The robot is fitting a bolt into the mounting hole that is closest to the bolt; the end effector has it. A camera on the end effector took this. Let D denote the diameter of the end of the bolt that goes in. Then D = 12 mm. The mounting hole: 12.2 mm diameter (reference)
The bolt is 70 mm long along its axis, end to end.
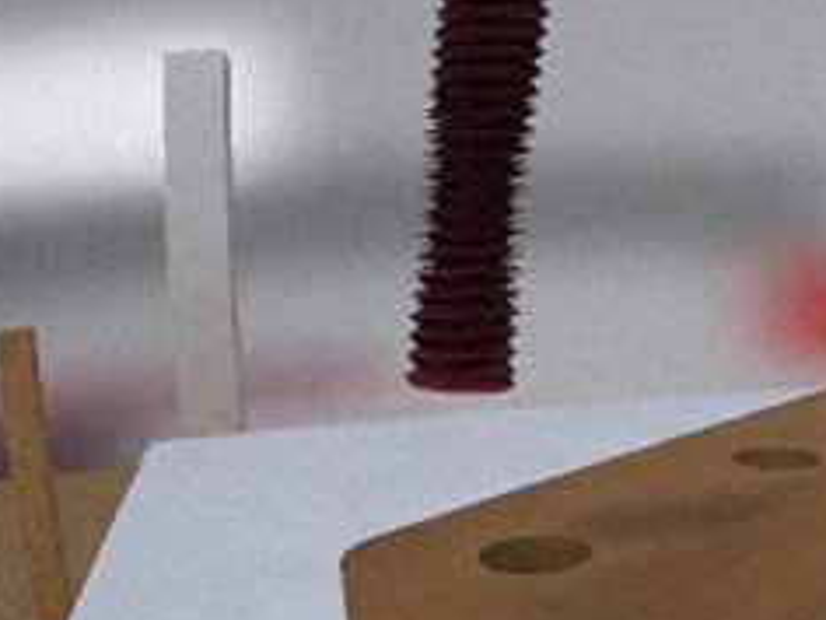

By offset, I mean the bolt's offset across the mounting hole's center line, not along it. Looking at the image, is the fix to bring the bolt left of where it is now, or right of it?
The fix is to bring it right.
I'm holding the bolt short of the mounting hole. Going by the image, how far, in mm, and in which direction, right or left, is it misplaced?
7.1 mm, left
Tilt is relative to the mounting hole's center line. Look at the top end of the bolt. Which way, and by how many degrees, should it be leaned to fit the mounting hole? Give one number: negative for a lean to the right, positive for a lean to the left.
+6°
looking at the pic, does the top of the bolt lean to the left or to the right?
right
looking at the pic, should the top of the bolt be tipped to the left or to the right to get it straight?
left
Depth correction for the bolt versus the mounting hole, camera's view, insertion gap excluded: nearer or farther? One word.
nearer
